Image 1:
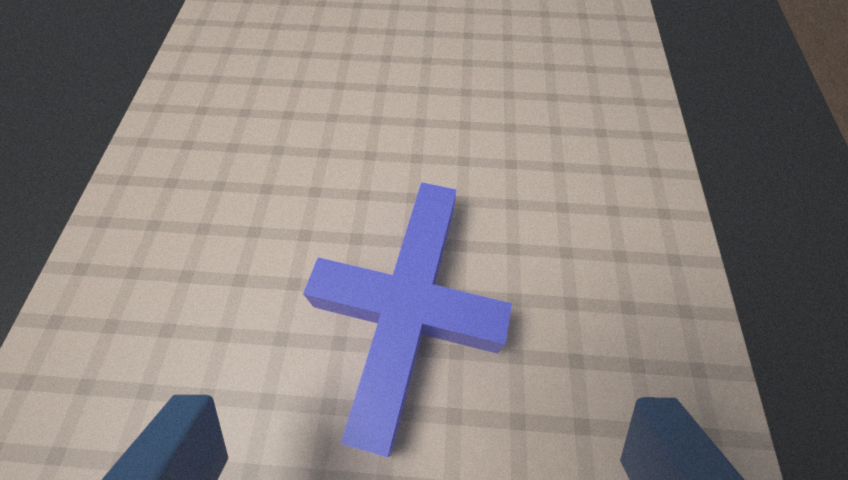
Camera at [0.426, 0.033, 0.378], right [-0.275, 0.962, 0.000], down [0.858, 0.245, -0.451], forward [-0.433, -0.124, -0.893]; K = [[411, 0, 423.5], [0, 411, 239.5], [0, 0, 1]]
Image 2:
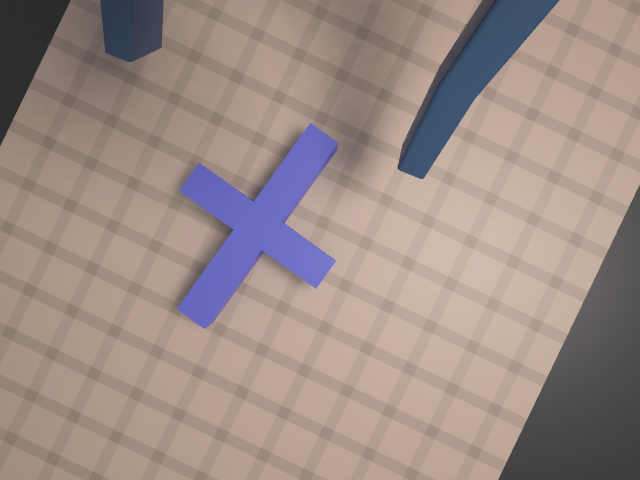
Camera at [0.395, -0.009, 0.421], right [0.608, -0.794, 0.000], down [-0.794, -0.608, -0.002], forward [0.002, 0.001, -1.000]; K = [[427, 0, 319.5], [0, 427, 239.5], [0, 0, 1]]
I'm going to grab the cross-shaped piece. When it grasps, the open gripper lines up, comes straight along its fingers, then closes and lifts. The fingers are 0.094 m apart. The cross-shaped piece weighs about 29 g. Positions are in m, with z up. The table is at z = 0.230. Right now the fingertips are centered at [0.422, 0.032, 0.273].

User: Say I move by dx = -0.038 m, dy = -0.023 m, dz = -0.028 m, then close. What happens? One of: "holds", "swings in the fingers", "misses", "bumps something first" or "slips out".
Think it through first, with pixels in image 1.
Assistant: Open fingertips: [250, 294] and [528, 295]
Their height above the table: 0.016 m
Way in: clear.
The fingers overlap it by 0.011 m from their tips.
Width at the pads: 0.060 m
Once gripped, the pads press on it about 15° from head-on.
Weight: about 29 g
Center of mass: [407, 305]
The pads can hold that.
Answer: holds

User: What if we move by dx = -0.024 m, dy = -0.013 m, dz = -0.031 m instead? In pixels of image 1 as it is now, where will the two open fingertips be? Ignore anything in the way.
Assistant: [263, 343] and [550, 344]
